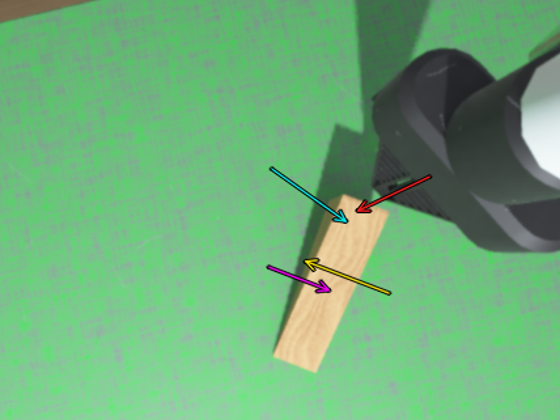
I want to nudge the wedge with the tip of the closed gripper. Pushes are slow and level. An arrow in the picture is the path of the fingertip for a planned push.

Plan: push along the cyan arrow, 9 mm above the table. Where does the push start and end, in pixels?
From (271, 168) to (345, 221)

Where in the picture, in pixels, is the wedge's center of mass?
(334, 263)

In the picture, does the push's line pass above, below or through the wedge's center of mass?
Above it

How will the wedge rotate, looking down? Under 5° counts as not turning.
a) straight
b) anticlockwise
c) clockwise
c
